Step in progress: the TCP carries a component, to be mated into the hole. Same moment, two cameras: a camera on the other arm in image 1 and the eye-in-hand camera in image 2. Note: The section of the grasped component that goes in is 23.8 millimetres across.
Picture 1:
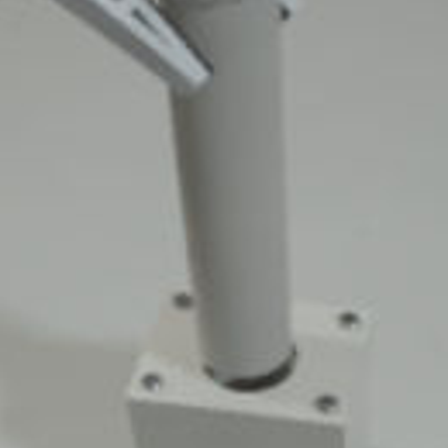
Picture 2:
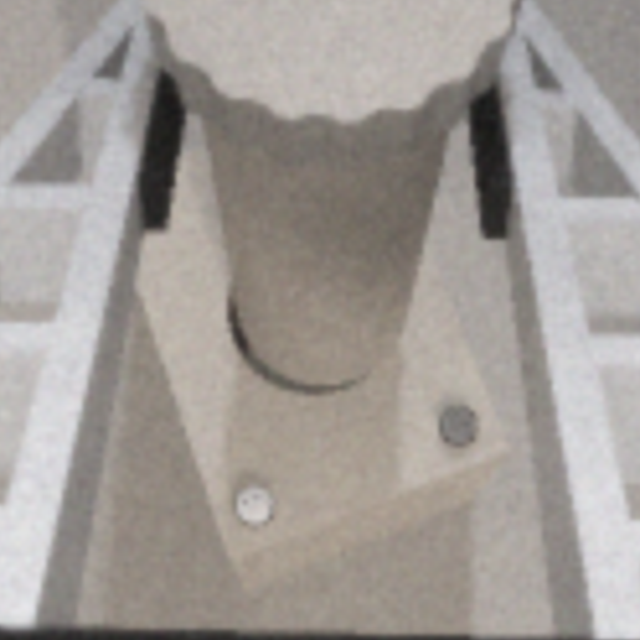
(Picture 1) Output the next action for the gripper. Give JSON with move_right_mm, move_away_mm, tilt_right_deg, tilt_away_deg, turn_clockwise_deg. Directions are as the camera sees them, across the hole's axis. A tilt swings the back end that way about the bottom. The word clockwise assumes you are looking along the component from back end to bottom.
{"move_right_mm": 1.0, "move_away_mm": 0.9, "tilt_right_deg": 0, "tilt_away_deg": 0, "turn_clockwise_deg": 0}
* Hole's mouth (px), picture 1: [250, 357]
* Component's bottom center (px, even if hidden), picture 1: [245, 345]
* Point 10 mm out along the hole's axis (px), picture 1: [248, 330]
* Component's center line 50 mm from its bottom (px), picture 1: [232, 191]
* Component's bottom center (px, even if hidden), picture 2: [322, 300]
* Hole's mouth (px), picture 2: [313, 307]
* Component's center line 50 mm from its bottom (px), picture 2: [325, 198]
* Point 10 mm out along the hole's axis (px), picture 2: [313, 290]
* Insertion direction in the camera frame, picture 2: [-0.02, 0.38, 0.92]
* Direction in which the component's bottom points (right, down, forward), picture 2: [-0.02, 0.38, 0.92]
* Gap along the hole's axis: 5.4 mm
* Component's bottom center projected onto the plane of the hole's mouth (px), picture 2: [322, 308]
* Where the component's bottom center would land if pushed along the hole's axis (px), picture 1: [246, 360]
